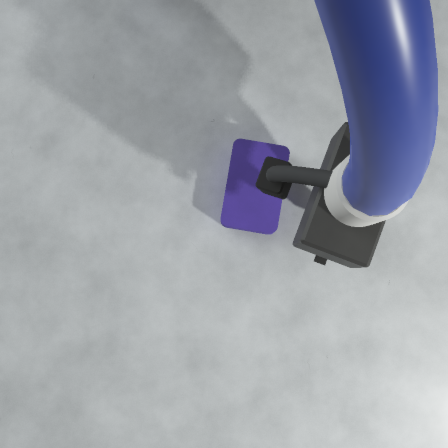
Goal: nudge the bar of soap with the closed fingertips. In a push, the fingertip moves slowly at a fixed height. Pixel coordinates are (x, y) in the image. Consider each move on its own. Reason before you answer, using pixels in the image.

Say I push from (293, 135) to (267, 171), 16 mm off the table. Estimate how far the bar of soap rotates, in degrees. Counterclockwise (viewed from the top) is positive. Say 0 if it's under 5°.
Center of mass: (254, 187)
Looking along the push, its line passes 1 mm left of the center of mass.
That leaves almost no lever to turn it.
Answer: 0

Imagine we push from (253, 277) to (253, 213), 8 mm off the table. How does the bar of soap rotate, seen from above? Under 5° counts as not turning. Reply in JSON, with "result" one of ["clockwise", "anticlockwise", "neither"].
Center of mass: (254, 187)
The line of the push goes through the center of mass.
That leaves almost no lever to turn it.
Answer: {"result": "neither"}

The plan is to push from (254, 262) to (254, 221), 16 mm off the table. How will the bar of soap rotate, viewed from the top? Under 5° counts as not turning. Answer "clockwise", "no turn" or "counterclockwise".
Center of mass: (254, 187)
The line of the push goes through the center of mass.
That leaves almost no lever to turn it.
Answer: no turn
